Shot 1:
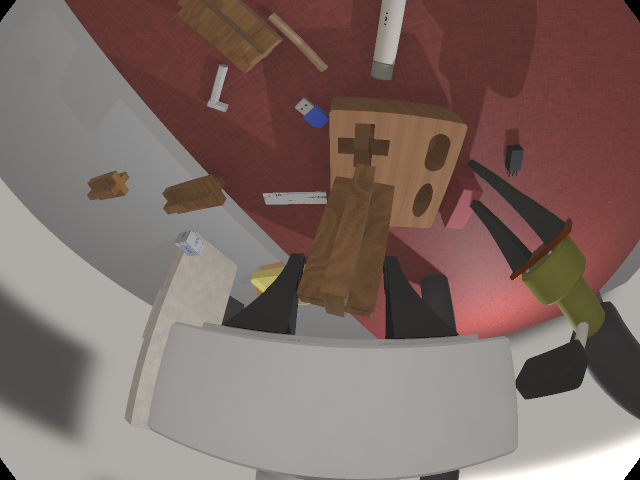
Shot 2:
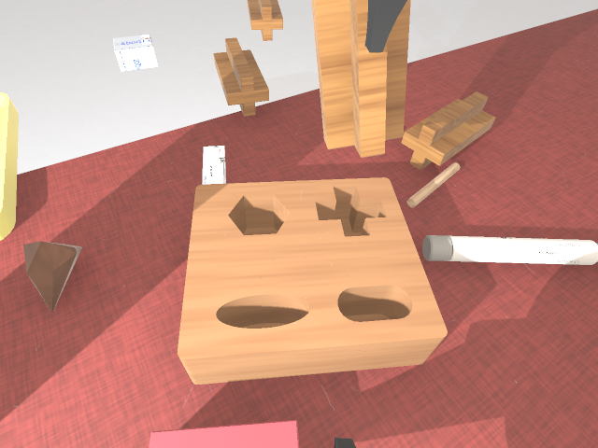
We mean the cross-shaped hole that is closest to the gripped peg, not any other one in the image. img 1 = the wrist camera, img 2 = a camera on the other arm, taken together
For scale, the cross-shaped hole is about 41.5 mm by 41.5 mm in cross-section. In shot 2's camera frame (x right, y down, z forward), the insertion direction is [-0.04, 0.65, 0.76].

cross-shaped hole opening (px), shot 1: (363, 146)
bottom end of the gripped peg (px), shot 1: (364, 185)
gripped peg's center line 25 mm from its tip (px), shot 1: (357, 216)
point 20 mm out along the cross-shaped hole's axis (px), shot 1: (365, 159)
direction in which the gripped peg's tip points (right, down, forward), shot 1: [0.27, -0.84, 0.47]
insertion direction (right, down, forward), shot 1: [0.09, -0.78, 0.62]
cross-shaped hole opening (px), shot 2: (350, 209)
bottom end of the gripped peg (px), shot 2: (362, 139)
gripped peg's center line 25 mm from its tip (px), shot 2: (361, 90)
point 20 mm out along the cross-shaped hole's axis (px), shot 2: (355, 185)
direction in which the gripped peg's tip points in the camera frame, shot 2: [0.13, 0.77, 0.62]
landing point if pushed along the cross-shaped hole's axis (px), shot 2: (348, 207)
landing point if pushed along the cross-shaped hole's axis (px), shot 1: (361, 147)

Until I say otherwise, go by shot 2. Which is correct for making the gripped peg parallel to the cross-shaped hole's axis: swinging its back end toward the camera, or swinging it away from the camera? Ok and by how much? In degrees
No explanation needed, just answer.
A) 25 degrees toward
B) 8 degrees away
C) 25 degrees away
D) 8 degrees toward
D

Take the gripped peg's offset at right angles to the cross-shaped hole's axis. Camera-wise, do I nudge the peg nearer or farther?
nearer

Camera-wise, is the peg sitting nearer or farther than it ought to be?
farther

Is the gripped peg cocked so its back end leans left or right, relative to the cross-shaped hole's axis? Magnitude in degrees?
12 degrees left

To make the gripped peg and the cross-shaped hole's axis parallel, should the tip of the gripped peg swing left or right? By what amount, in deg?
12 degrees left

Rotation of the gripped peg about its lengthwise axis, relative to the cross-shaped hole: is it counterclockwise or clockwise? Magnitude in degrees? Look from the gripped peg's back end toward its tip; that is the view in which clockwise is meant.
1 degree counterclockwise

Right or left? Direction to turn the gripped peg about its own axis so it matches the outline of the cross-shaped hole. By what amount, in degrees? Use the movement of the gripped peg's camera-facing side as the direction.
1 degree left

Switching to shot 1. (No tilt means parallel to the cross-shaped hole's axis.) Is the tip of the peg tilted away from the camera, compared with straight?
No

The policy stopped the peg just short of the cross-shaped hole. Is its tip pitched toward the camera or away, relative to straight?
Its tip is pitched toward the camera.
